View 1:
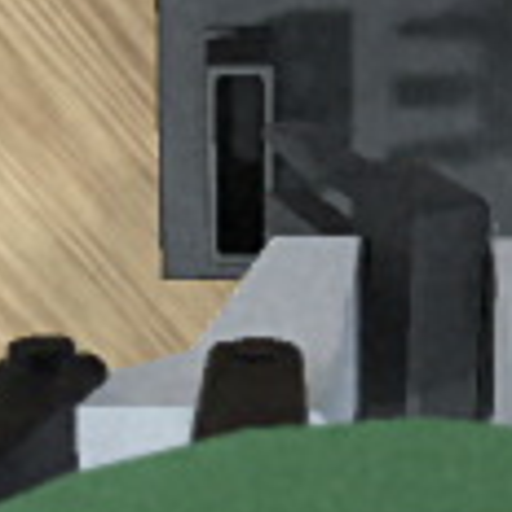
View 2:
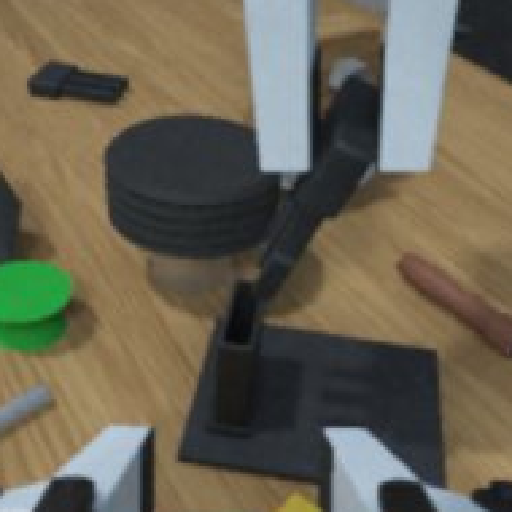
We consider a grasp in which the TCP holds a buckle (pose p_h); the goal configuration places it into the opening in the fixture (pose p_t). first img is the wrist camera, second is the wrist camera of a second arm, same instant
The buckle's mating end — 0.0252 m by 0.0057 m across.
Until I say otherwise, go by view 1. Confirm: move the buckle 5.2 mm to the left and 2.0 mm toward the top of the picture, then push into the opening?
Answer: No. Swing the buckle's back end 19 degrees to the left and 5 degrees toward the top of the picture, pivoting on its tip. Then make that move, and slide it straight in.

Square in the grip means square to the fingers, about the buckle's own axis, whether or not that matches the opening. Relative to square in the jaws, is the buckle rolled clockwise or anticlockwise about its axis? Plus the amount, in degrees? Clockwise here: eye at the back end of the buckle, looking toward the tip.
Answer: 2 degrees clockwise
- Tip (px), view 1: [283, 205]
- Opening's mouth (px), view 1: [240, 166]
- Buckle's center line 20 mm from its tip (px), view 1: [347, 254]
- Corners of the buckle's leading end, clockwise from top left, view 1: [263, 123], [305, 120], [302, 284], [261, 290]
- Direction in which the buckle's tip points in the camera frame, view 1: [-0.47, -0.25, 0.85]
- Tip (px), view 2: [268, 267]
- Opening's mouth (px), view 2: [243, 312]
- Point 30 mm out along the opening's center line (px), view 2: [252, 213]
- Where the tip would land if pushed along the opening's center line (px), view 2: [262, 319]
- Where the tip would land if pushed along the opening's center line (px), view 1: [277, 178]

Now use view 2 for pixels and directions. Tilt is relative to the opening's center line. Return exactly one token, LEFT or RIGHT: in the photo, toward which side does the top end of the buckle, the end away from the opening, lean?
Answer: RIGHT
